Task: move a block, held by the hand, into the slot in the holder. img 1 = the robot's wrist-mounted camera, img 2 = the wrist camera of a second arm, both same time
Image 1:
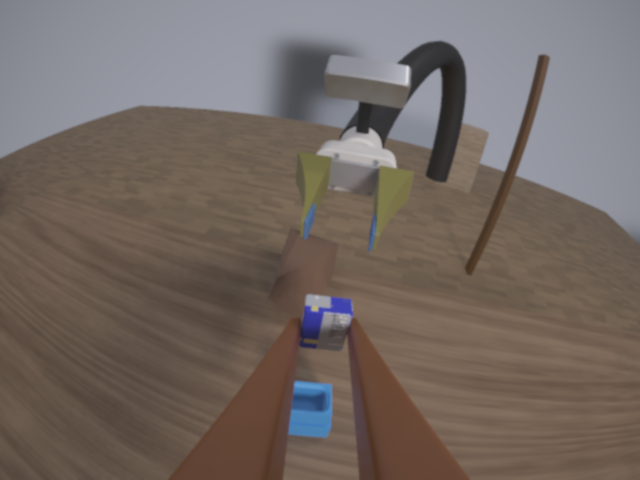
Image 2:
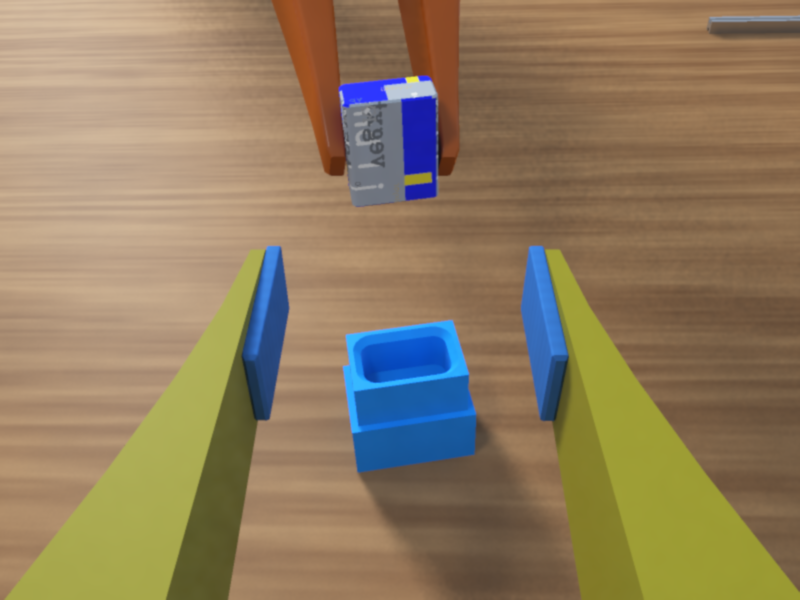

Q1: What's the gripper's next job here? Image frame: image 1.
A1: It's lined up and straight, so guide it straight in.

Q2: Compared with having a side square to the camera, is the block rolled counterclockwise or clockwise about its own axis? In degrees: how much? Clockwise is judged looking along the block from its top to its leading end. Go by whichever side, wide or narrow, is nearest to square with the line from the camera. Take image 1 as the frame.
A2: Counterclockwise, 9°

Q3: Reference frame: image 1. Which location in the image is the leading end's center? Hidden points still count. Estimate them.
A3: (320, 341)

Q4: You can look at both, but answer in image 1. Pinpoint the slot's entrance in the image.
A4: (305, 397)

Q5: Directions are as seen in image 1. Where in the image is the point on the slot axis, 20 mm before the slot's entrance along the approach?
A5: (309, 381)

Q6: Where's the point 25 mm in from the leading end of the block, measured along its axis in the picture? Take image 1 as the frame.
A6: (329, 304)

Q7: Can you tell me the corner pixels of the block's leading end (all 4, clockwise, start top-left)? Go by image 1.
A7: (301, 331), (340, 335), (340, 351), (299, 347)

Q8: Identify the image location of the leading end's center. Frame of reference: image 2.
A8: (393, 191)

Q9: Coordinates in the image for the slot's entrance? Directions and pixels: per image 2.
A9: (405, 354)

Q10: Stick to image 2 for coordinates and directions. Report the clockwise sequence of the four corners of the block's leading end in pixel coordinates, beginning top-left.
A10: (350, 185), (429, 175), (437, 197), (354, 207)

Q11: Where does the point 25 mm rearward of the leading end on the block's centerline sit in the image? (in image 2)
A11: (387, 90)

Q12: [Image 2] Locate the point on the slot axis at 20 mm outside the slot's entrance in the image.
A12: (402, 301)

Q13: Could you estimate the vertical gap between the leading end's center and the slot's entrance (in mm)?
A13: 56.0 mm

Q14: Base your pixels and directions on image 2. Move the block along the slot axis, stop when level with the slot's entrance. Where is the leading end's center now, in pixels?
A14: (402, 357)

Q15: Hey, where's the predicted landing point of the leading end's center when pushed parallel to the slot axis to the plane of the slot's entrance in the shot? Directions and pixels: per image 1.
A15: (307, 395)

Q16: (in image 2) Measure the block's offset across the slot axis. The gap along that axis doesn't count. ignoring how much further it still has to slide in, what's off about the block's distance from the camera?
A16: it's too close

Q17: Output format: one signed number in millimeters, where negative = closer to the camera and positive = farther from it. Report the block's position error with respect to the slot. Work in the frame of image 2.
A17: -1.5

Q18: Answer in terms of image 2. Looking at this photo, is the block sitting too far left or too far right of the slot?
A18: It's sitting too far left.

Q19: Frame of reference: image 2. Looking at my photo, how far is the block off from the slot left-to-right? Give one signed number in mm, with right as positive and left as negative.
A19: -0.9 mm
